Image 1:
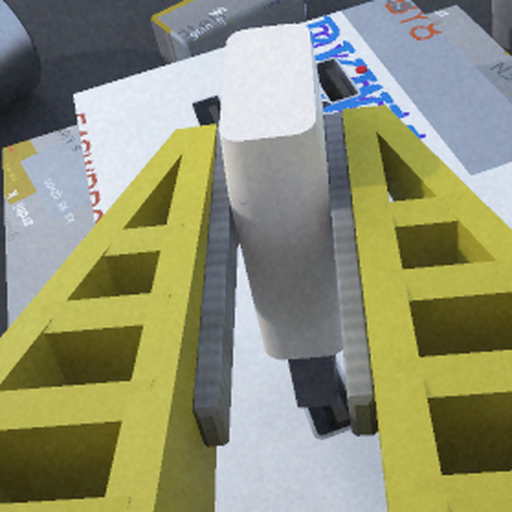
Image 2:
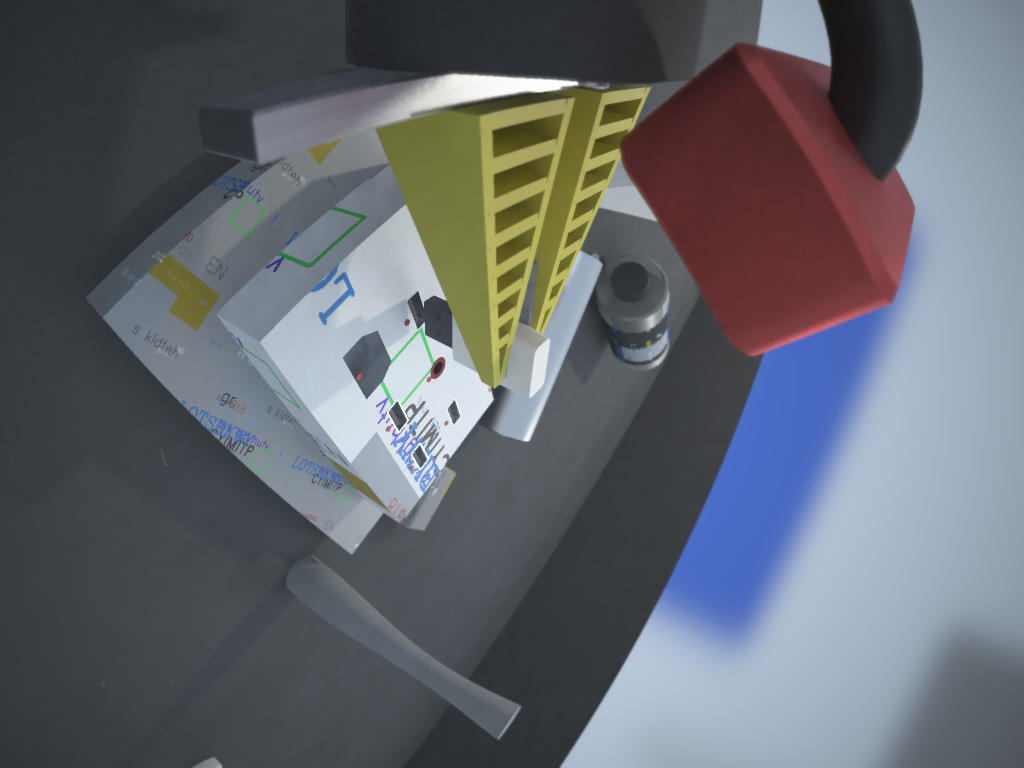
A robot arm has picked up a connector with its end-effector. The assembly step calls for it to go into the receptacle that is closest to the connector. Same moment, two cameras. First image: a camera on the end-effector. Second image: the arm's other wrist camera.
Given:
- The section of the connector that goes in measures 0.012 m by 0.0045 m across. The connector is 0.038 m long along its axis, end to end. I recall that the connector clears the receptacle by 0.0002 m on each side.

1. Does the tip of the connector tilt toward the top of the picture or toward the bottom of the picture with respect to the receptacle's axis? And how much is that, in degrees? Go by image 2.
Up, 2°

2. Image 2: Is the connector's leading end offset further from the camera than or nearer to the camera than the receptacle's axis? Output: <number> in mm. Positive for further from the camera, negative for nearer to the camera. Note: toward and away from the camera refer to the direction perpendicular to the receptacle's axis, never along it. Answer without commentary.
0.0

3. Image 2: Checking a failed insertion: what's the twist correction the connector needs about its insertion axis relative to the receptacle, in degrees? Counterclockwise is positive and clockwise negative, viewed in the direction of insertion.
16°

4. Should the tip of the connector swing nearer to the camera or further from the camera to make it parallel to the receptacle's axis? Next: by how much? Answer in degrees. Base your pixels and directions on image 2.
Nearer, 1°

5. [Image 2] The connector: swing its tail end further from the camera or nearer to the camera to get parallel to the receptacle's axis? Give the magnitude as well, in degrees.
Further, 1°
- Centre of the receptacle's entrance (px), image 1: [321, 384]
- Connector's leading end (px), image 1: [316, 361]
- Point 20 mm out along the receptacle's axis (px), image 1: [294, 267]
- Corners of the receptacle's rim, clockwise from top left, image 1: [285, 350], [323, 337], [360, 422], [318, 437]
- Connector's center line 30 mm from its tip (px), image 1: [280, 152]
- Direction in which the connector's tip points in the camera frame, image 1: [0.15, 0.77, 0.62]
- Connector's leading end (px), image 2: [429, 315]
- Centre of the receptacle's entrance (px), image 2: [417, 310]
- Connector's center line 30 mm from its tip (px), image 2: [514, 356]
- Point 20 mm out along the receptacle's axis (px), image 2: [472, 333]
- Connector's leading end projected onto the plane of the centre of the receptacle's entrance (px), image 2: [417, 310]
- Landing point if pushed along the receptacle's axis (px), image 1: [321, 384]

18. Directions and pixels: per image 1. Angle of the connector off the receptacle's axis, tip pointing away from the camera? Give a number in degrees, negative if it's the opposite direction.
-1
